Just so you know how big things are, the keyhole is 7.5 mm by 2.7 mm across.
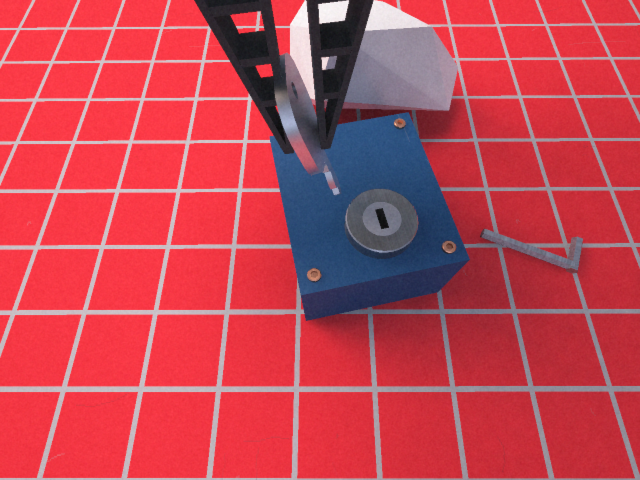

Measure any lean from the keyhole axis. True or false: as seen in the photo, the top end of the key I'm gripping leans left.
True
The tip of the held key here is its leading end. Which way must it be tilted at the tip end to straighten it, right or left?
left
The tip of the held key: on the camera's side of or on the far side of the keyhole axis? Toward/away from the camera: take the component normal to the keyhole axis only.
far side
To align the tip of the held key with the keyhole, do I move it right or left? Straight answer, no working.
right
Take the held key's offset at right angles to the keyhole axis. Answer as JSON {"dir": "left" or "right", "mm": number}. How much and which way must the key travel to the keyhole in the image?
{"dir": "right", "mm": 15.6}
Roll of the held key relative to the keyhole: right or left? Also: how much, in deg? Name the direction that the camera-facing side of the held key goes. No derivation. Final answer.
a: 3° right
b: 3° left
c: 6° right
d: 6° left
d
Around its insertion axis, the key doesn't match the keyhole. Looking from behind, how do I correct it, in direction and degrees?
Counter-clockwise by 6°
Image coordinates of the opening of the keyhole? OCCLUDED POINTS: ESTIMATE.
x=382, y=218
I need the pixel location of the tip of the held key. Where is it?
x=338, y=192
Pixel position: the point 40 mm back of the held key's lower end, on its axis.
x=292, y=99
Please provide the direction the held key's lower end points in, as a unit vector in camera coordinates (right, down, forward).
[0.32, 0.45, 0.84]
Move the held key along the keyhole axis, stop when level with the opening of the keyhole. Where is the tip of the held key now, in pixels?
x=337, y=197
